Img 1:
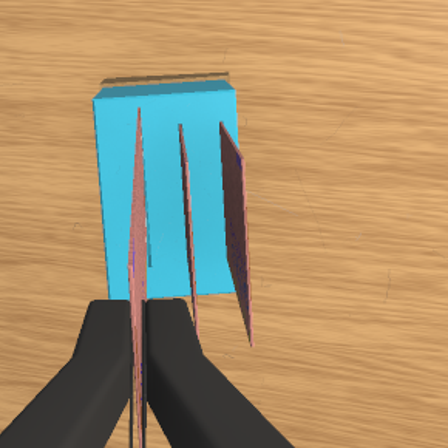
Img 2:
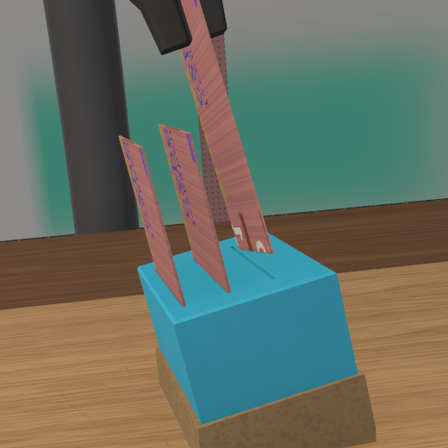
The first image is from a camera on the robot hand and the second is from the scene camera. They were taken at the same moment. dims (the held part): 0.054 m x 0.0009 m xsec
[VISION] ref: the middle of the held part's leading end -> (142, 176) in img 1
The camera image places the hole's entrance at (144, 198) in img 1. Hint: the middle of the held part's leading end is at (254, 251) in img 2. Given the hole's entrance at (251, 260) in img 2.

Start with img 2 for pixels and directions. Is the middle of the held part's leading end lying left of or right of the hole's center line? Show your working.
Leading end at (254, 251), hole at (251, 260)
Gap along the axis ≈ 5.6 mm
Pushed straight in, it lands at (258, 267)
Its miss has a component of 5.8 px right
Scale that way ≈ 2.92 px/mm
Offset = 5.8 / 2.92 = 2.0 mm
Answer: right

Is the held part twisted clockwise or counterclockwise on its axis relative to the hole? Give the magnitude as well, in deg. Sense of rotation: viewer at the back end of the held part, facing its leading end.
clockwise, 2 degrees

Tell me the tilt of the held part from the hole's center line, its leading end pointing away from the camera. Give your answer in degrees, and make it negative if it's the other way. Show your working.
If it were straight, the held part would be seen about 75° from end-on
It's seen about 85° from end-on
Its back end leans 85 - 75 = 10° farther from the camera, so its leading end points closer to the camera
Answer: -10

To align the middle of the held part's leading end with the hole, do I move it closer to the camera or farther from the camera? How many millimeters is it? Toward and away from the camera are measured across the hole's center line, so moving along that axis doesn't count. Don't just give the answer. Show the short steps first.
Img 2: leading end at (254, 251), hole at (251, 260)
Img 1: leading end at (142, 176), hole at (144, 198)
Let g be the gap along the axis, d the offset away from img 2's camera, and s the offset to the right in img 2
s ≈ 2.0 mm
In img 2 it looks 2.8 mm out along the axis: 0.96 g + 0.27 d = 2.8
In img 1 it looks -7.4 mm out along the axis: 0.33 g + 0.94 d - 0.05 s = -7.4
Solving: g = 5.7 mm, d = -9.8 mm
Answer: farther, 9.8 mm

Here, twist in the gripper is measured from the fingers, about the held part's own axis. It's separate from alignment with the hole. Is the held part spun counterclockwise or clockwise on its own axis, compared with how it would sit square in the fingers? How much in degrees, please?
counterclockwise, 4 degrees

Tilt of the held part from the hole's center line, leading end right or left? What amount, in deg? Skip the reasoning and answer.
right, 3 degrees

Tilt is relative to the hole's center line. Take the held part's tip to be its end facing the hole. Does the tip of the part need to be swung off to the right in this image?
No.

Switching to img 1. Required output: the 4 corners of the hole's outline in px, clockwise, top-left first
(137, 129), (141, 129), (151, 264), (147, 264)

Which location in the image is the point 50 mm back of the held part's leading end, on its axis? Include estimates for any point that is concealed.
(140, 265)

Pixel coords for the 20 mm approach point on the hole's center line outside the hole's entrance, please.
(142, 218)

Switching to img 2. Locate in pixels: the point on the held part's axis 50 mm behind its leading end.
(211, 106)

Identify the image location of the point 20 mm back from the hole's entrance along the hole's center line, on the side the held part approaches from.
(238, 206)

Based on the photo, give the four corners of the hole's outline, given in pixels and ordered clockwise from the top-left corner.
(230, 247), (233, 246), (275, 277), (271, 278)

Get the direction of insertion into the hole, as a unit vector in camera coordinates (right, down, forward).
[0.26, 0.92, 0.30]

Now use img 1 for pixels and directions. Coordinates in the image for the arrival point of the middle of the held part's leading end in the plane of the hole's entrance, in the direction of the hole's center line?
(143, 172)
